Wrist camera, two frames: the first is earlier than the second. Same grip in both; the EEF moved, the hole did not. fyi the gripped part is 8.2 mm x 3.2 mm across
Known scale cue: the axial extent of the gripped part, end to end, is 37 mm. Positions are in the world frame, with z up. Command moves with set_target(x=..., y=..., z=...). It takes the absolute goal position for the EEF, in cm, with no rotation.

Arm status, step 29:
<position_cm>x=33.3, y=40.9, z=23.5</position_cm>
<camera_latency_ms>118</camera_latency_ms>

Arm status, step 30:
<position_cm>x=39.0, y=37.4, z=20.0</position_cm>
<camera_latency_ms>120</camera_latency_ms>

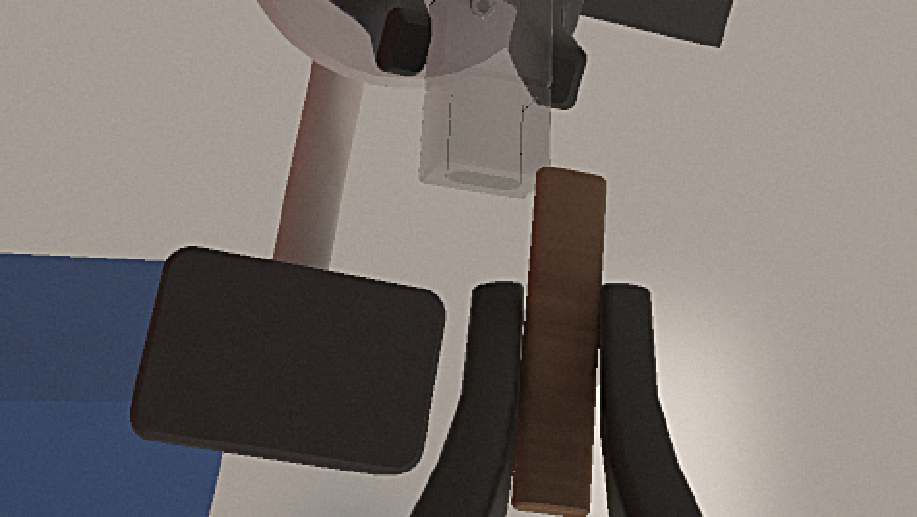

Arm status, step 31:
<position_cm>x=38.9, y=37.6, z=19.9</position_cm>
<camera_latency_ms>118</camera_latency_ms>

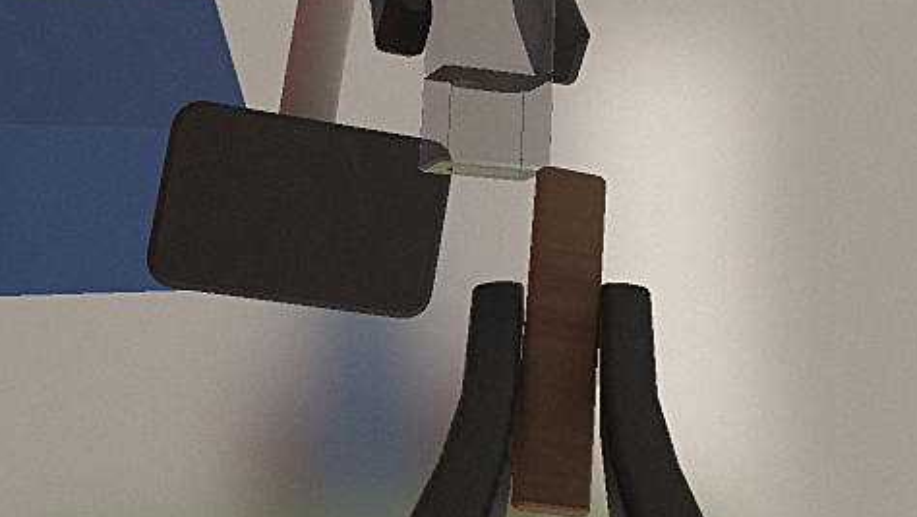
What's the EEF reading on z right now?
19.9 cm
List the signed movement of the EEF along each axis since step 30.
x=-0.1, y=0.2, z=-0.1
